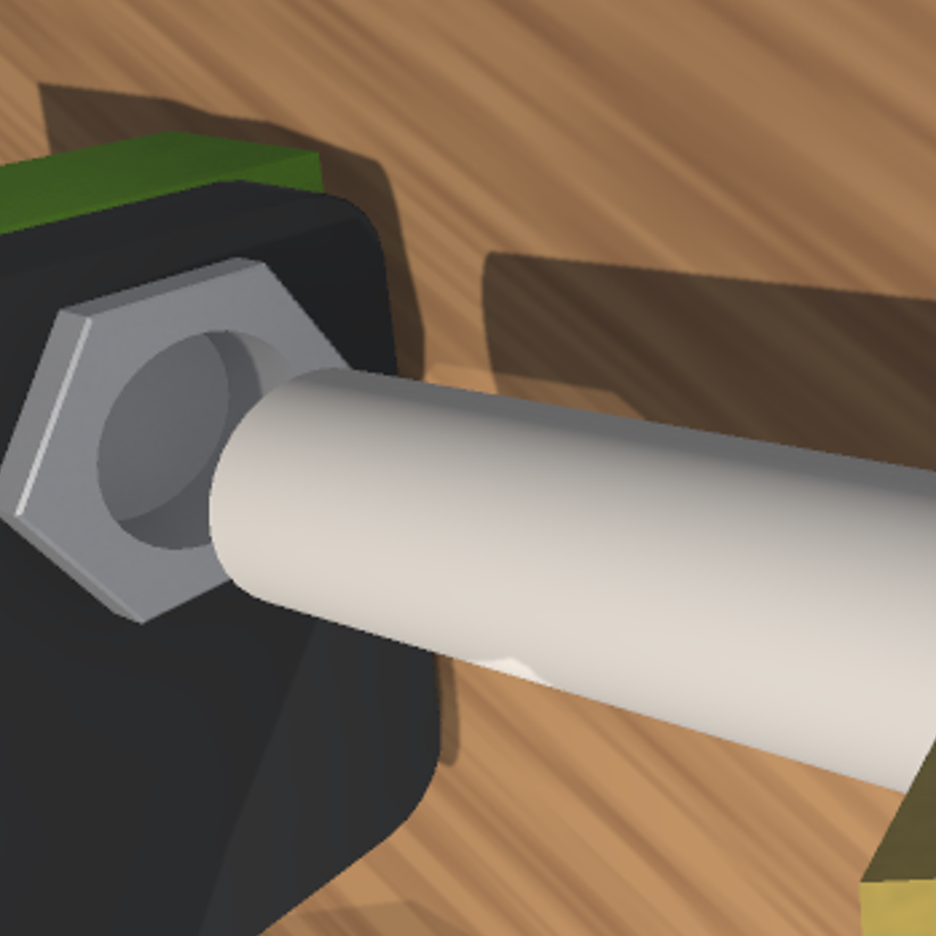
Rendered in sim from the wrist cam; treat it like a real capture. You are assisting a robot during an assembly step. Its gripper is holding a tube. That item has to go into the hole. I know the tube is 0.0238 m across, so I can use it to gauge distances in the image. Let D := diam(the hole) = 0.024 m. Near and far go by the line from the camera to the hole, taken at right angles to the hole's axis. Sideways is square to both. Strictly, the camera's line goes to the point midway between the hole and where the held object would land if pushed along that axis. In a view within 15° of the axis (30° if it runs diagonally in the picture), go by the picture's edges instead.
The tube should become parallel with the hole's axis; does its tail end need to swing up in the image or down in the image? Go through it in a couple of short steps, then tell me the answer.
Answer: Leading end at (319, 484)
50 mm back along its center line: (710, 576)
If it were straight, that would be at (712, 603)
The difference has a component of 25.1 px up in the image
At about 12.3 px/mm, that's 25.1 / 12.3 = 2.0 mm
Its tail end leans asin(2.0 / 50) = 2° that way, so its leading end points down in the image
Answer: down
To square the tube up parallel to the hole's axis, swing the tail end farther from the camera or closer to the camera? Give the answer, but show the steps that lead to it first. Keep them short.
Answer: Leading end at (319, 484)
50 mm back along its center line: (710, 576)
If it were straight, that would be at (712, 603)
The difference has a component of 9.7 px closer to the camera
At about 6.54 px/mm, that's 9.7 / 6.54 = 1.5 mm
Its tail end leans asin(1.5 / 50) = 2° that way, so its leading end points farther from the camera
Answer: farther
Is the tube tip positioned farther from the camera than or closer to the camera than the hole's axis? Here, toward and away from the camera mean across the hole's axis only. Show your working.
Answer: Leading end at (319, 484), hole at (207, 439)
Gap along the axis ≈ 20.7 mm
Pushed straight in, it lands at (191, 446)
Its miss has a component of 12.2 px closer to the camera
Scale that way ≈ 8.0 px/mm
Offset = 12.2 / 8.0 = 1.5 mm
Answer: closer
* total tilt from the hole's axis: 3°
